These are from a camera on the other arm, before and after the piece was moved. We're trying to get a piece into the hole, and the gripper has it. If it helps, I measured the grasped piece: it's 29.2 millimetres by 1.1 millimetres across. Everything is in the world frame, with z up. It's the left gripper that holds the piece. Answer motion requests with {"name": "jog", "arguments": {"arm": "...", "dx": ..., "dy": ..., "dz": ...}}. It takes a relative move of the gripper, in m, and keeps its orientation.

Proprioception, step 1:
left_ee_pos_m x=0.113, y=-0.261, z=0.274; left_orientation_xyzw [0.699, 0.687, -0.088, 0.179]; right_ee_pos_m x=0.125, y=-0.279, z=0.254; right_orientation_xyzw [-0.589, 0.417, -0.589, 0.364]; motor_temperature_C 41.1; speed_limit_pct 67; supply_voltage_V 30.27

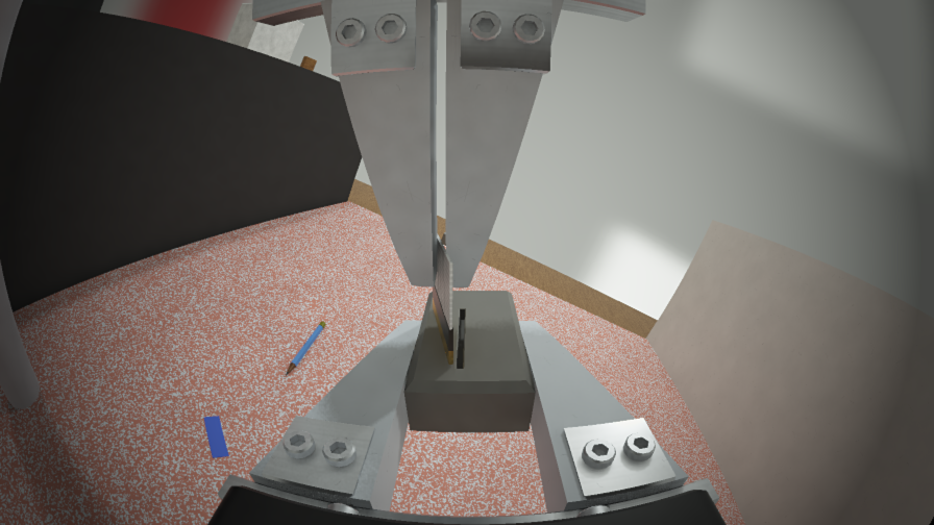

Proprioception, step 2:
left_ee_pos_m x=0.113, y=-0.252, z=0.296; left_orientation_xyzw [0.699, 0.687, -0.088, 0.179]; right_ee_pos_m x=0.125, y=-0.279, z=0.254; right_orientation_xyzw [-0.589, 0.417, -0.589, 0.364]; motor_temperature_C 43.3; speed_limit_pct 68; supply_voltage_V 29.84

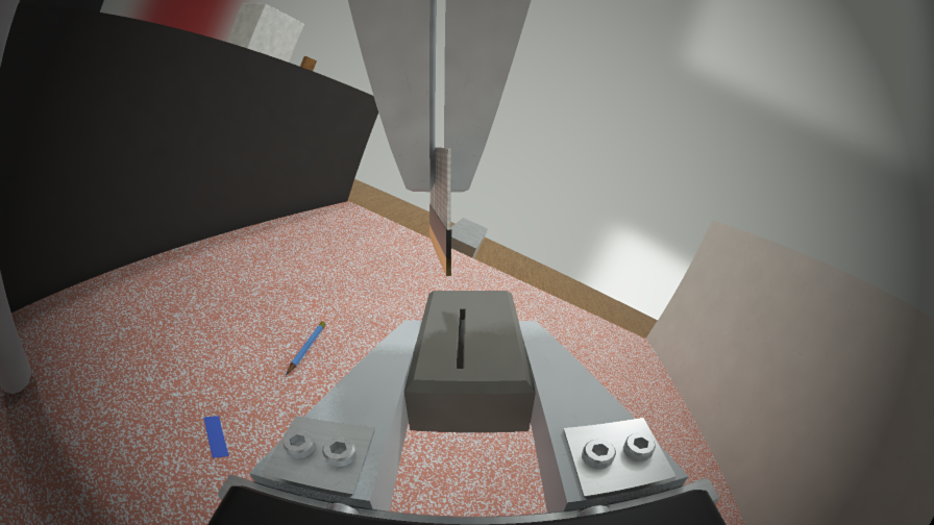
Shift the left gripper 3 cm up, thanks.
{"name": "jog", "arguments": {"arm": "left", "dx": 0.000, "dy": 0.000, "dz": 0.030}}
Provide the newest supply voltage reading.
29.84 V
